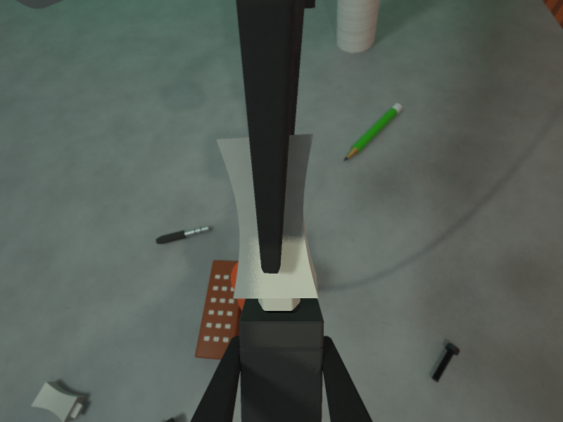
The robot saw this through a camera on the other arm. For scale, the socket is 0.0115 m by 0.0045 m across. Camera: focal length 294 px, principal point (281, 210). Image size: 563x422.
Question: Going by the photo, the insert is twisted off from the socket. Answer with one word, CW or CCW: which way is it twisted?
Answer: CW
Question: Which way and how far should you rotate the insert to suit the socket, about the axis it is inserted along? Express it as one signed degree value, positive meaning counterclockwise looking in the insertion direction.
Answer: +5°
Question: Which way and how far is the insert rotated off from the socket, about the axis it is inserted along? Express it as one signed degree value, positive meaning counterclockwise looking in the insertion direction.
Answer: -5°
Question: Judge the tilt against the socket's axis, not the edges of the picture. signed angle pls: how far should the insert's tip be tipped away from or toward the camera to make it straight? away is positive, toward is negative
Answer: -6°
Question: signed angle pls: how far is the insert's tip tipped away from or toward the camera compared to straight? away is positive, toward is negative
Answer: +6°
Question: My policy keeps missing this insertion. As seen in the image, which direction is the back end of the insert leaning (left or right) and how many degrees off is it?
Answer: Left, 3 degrees
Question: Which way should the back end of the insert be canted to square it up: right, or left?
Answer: It should be canted right.
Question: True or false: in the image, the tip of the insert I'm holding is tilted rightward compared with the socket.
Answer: True
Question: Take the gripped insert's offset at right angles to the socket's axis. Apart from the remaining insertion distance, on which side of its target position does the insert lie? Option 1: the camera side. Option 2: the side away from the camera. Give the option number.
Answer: 1
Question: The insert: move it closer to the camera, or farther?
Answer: Farther
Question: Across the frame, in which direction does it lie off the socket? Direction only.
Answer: left
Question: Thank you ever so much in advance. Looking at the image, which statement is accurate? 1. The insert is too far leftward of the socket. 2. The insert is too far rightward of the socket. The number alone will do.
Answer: 1
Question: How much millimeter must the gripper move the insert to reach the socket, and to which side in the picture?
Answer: 0.8 mm to the right
